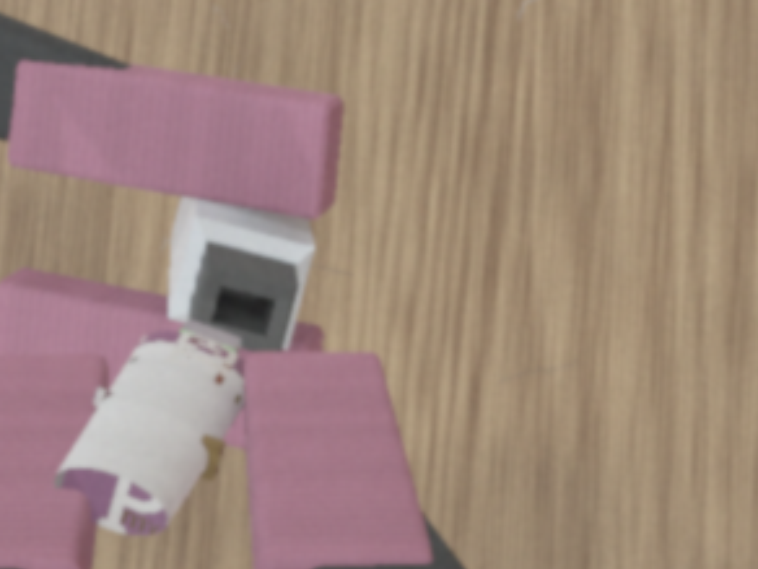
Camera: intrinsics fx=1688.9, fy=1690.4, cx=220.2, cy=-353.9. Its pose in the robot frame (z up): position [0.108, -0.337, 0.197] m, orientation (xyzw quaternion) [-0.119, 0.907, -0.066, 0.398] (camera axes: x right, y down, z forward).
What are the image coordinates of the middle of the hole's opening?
(243, 311)

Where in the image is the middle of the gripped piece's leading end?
(210, 345)

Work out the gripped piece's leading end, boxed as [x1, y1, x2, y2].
[178, 317, 242, 373]

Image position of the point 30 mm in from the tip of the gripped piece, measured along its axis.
(120, 485)

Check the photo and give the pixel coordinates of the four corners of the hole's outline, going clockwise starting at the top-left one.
(220, 286), (276, 300), (266, 336), (211, 322)

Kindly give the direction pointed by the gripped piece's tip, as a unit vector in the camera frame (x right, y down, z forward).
[0.20, 0.09, 0.98]

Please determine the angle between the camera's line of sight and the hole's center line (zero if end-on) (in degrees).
20.3 degrees

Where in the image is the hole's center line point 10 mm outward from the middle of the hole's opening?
(247, 355)

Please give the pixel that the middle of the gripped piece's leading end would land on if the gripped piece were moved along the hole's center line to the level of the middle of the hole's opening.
(209, 309)

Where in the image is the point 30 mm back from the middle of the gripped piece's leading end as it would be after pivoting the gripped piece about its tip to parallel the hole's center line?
(214, 520)

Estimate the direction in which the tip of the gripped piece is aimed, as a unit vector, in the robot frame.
[0.58, 0.01, -0.82]

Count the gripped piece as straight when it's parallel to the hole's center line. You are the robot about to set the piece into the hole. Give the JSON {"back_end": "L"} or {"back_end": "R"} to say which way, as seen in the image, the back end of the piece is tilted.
{"back_end": "L"}

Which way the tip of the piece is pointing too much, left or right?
It points too much to the right.

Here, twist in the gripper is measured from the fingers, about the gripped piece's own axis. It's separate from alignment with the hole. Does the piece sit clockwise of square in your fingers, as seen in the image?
Yes

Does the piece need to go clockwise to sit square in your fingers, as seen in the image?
No

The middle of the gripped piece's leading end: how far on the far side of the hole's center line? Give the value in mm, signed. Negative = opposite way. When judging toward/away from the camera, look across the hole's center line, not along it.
-0.3

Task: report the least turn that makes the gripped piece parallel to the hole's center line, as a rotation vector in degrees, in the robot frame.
[0, -13, 0]

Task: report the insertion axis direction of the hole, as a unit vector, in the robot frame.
[0.74, 0.00, -0.67]

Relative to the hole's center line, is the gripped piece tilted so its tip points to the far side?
yes

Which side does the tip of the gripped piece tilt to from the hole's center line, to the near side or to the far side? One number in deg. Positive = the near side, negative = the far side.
-4.5

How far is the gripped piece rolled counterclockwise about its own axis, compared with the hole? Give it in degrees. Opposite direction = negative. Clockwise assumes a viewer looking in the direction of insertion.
-1.1
